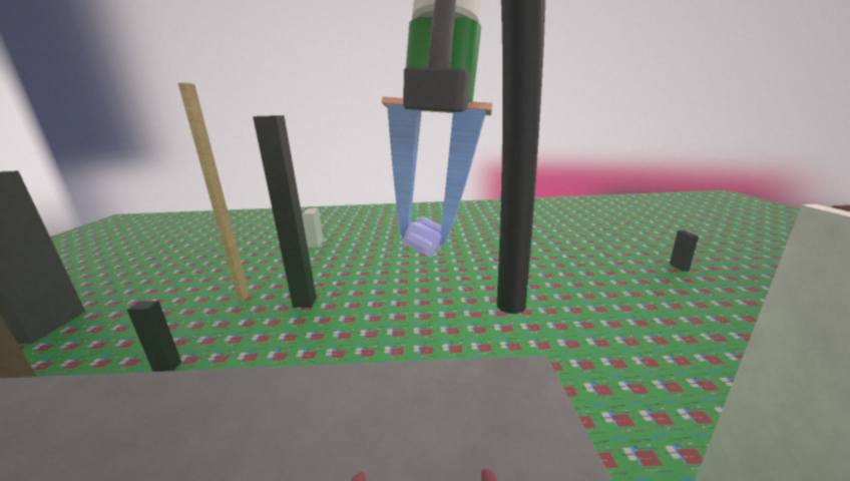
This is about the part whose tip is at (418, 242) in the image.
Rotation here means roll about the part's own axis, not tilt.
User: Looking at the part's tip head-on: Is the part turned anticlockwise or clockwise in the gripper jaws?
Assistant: clockwise
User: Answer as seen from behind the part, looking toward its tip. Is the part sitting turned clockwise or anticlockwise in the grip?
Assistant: anticlockwise
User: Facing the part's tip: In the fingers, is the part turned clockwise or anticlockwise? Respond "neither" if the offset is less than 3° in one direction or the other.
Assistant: clockwise
